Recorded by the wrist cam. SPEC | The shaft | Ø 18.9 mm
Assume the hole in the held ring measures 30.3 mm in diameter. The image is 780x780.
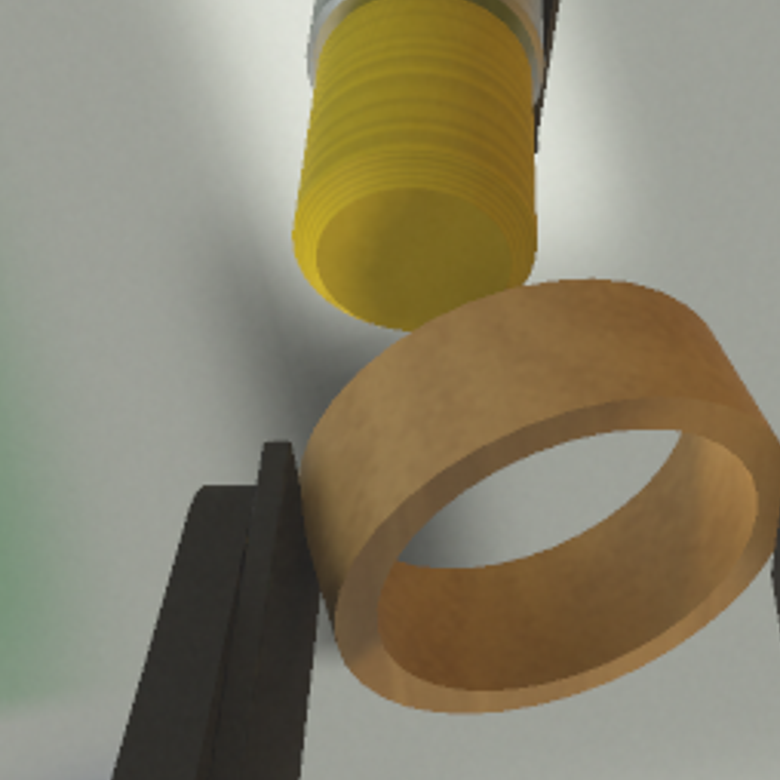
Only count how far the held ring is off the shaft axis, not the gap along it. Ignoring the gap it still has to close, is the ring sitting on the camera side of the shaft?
No
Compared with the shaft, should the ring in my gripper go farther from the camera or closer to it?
It should go closer to the camera.
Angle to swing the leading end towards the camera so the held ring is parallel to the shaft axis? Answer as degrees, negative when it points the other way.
1
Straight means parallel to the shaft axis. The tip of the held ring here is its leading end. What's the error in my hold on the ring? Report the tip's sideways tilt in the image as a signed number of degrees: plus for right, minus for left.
-18°
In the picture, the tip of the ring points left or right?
left
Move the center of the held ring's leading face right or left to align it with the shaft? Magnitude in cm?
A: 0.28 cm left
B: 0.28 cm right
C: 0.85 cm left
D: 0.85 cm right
C
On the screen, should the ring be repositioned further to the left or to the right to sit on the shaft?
It should be repositioned further to the left.
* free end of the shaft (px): (414, 263)
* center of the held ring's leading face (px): (518, 448)
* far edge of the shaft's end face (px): (415, 331)
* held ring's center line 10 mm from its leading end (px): (560, 543)
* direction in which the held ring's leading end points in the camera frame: [-0.32, -0.67, 0.67]
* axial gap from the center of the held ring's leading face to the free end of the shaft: 0.57 cm
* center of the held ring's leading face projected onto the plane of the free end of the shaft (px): (517, 395)
